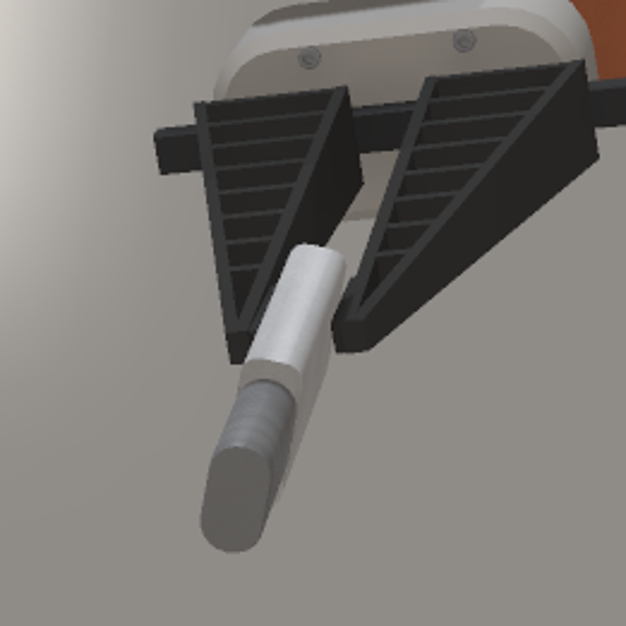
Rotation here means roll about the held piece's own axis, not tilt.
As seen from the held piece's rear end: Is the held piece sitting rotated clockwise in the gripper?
no

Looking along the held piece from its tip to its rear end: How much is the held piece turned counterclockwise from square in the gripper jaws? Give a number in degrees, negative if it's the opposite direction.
-19.5

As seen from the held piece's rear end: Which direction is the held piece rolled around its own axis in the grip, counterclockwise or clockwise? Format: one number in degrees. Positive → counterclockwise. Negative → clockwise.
19.5

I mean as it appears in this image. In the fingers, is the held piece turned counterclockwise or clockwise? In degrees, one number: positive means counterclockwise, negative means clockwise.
-19.5
